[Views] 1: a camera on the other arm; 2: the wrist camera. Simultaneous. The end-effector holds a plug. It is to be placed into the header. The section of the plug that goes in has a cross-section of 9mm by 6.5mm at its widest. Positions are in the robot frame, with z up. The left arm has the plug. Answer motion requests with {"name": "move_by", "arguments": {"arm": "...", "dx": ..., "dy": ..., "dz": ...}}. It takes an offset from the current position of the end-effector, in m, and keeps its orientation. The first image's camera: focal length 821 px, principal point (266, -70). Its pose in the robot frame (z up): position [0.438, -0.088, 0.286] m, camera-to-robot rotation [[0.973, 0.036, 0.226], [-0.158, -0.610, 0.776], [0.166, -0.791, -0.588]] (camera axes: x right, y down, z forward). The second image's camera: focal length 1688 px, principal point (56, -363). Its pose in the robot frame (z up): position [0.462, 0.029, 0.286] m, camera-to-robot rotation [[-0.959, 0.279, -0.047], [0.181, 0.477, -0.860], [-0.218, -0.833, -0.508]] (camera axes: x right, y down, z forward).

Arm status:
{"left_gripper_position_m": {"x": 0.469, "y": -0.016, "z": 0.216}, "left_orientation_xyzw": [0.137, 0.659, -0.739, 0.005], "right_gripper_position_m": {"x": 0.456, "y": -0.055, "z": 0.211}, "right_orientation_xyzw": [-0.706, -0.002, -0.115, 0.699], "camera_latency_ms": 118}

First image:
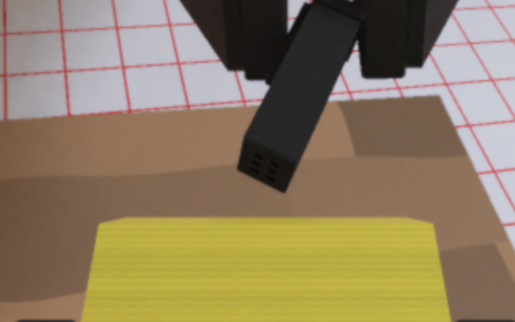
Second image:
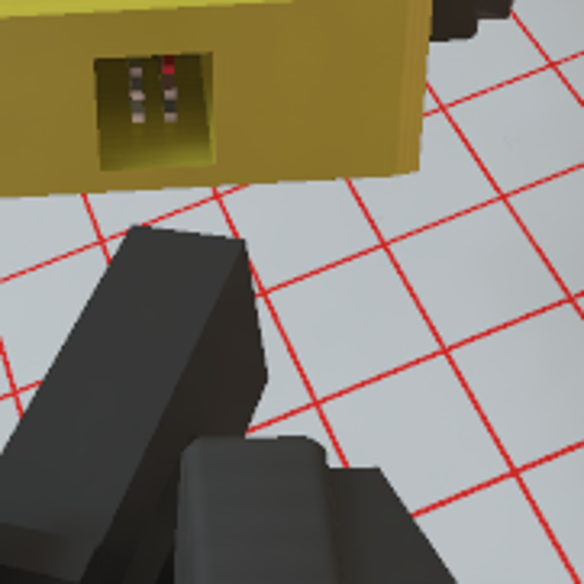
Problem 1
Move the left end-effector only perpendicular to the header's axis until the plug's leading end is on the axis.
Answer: {"name": "move_by", "arguments": {"arm": "left", "dx": 0.001, "dy": 0.000, "dz": 0.001}}
